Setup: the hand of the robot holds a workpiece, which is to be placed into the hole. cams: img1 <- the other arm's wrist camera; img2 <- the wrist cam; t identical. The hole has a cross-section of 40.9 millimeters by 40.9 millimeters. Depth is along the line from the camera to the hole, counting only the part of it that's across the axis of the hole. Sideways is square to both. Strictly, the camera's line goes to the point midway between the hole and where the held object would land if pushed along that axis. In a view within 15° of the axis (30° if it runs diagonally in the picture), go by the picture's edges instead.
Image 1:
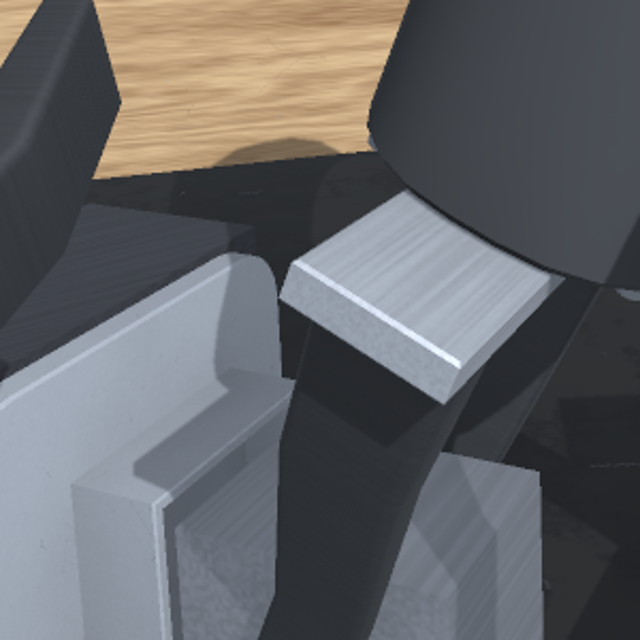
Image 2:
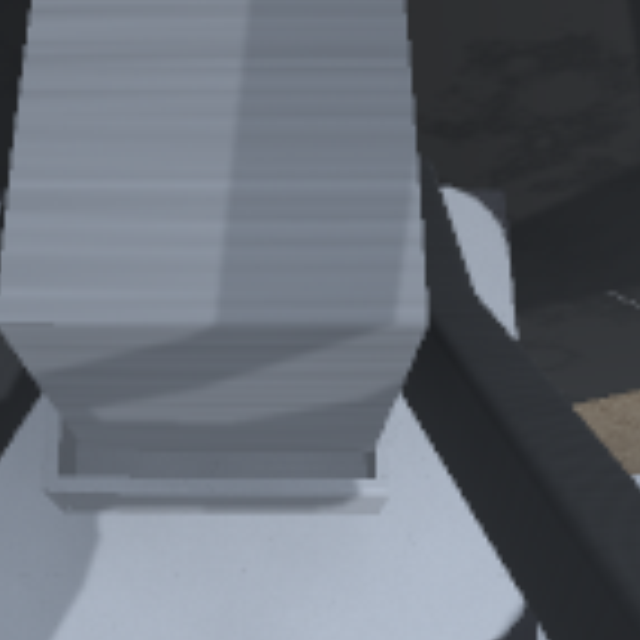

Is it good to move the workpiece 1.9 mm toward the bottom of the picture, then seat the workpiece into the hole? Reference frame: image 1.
Not yet. That move goes the wrong way. Shift the workpiece 1.9 mm toward the top of the picture. Then push it straight in.
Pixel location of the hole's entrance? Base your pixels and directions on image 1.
(243, 551)
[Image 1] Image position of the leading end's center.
(246, 564)
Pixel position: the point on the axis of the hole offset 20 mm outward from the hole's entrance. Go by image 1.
(337, 575)
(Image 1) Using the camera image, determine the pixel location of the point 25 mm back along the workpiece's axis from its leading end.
(367, 596)
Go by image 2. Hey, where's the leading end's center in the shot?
(230, 315)
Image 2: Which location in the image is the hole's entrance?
(218, 328)
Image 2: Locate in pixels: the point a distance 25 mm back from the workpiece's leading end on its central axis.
(223, 241)
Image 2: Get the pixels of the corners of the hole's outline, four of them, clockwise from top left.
(76, 190), (365, 190), (376, 478), (57, 475)
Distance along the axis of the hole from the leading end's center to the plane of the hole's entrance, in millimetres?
1.9 mm
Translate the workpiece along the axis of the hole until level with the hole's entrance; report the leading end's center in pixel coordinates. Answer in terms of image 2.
(230, 320)
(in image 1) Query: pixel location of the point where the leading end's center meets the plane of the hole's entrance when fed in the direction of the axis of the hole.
(238, 562)
